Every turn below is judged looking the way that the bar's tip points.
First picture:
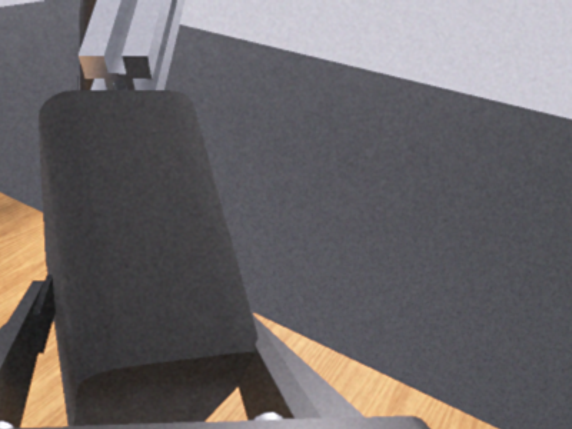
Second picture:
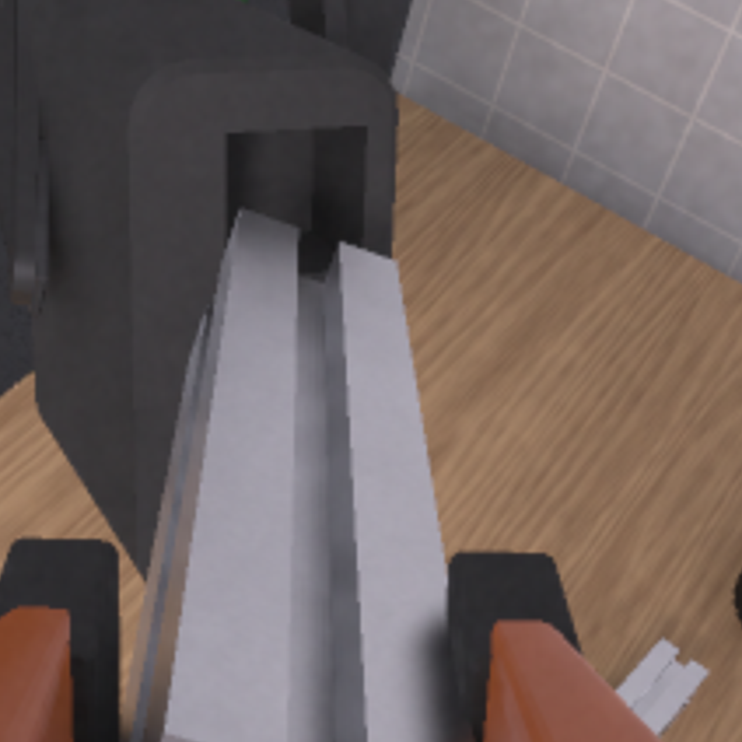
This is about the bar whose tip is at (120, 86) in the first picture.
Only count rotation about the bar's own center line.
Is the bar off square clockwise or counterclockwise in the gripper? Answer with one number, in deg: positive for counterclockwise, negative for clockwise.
-17
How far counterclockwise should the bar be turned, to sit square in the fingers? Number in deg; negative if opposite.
17
